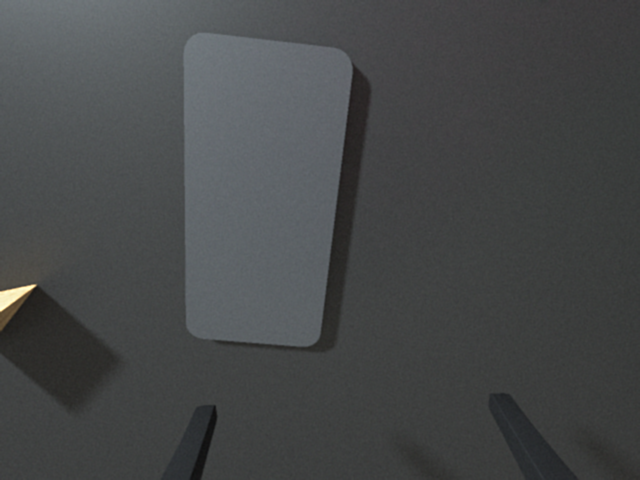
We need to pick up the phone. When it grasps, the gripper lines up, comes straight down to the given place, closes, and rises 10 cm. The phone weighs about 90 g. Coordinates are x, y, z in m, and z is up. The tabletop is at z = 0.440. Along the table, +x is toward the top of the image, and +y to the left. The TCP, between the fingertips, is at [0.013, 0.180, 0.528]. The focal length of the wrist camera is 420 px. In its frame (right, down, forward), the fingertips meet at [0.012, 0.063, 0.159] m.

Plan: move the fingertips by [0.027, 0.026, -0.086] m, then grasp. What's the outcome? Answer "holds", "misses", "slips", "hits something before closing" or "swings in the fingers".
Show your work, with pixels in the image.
Open fingertips: [198, 255] and [386, 248]
Their height above the table: 0.001 m
Way in: a finger hits the phone at [193, 256].
Answer: hits something before closing

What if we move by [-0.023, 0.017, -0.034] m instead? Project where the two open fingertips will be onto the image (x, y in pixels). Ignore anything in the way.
[201, 397] and [419, 389]

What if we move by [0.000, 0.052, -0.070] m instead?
[147, 315] and [341, 307]

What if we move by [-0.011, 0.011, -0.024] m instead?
[204, 391] and [438, 382]

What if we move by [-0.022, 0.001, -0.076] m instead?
[247, 343] and [429, 335]
